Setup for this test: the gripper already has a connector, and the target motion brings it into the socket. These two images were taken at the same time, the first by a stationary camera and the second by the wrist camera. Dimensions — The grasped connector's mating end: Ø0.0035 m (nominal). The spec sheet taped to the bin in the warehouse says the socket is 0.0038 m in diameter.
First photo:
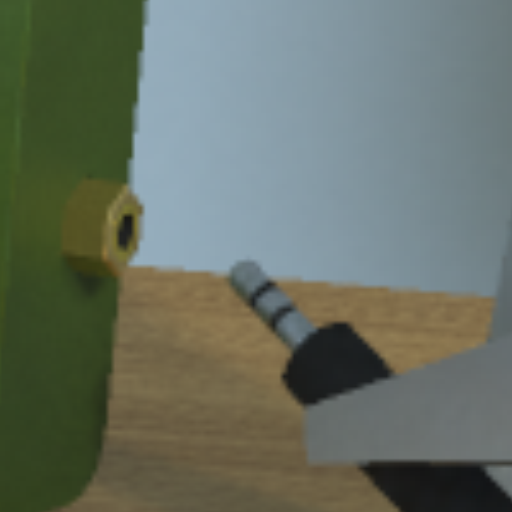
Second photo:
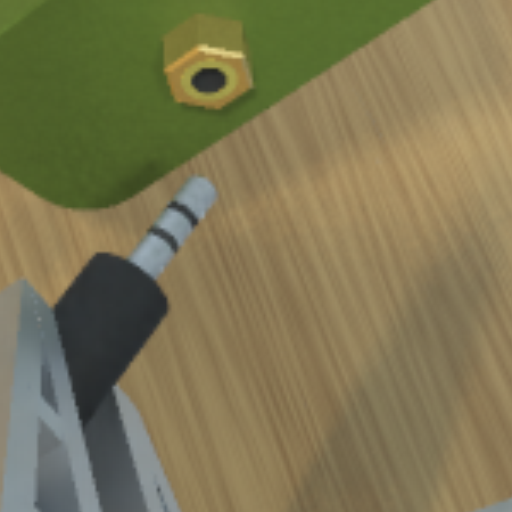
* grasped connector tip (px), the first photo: (238, 269)
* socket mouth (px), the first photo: (125, 231)
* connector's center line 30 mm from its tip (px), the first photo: (412, 458)
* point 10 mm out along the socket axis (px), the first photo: (213, 246)
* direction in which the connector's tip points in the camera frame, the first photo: [-0.55, -0.71, 0.44]
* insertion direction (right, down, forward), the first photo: [-0.88, -0.22, 0.41]
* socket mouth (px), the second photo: (209, 80)
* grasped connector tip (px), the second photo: (204, 184)
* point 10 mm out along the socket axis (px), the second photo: (214, 151)
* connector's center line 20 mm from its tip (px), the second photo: (94, 331)
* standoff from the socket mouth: 12.7 mm
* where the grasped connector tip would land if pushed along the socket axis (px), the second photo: (199, 94)
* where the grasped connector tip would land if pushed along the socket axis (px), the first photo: (126, 251)
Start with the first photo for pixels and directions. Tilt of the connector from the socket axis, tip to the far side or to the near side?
far side
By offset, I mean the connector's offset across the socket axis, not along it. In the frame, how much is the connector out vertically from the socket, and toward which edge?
2.0 mm, toward the bottom edge
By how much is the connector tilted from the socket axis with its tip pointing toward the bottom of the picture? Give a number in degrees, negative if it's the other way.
-31
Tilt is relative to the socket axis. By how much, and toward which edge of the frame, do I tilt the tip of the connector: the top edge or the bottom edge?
31° toward the bottom edge
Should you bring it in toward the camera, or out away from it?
In toward the camera
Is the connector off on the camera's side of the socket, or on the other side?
the other side
